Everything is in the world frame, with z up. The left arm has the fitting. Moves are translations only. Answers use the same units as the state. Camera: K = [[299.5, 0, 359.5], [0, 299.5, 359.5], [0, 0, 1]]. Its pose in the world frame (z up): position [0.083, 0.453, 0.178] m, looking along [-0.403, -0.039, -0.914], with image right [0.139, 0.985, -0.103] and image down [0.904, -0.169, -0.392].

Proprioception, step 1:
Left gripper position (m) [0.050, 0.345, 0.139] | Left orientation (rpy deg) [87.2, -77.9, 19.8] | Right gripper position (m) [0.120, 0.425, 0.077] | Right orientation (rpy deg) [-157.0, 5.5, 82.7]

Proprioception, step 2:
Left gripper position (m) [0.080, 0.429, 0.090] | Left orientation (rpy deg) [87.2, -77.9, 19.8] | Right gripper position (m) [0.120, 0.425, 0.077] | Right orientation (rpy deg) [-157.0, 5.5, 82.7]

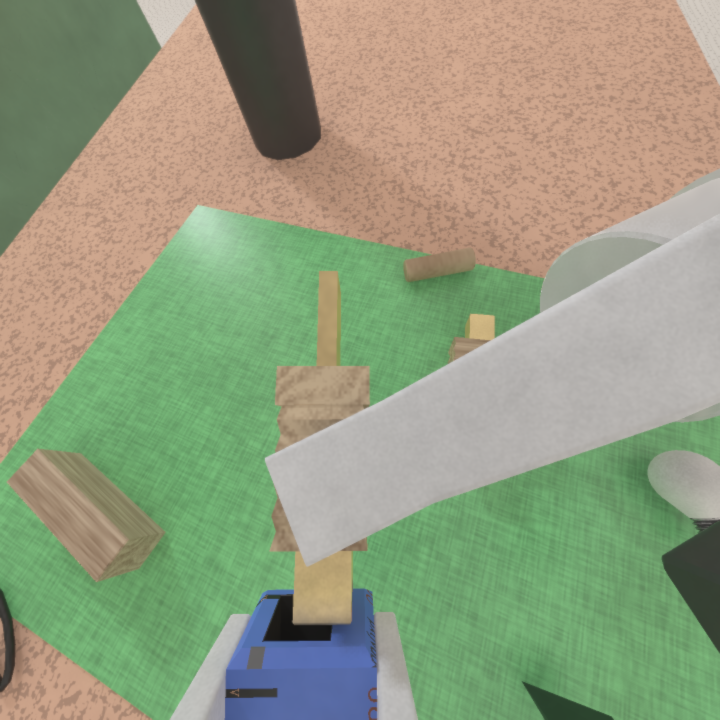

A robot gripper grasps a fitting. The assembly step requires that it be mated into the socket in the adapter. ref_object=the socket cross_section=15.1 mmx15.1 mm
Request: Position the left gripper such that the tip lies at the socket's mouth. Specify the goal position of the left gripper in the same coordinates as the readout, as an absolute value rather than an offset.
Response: [0.081, 0.423, 0.091]
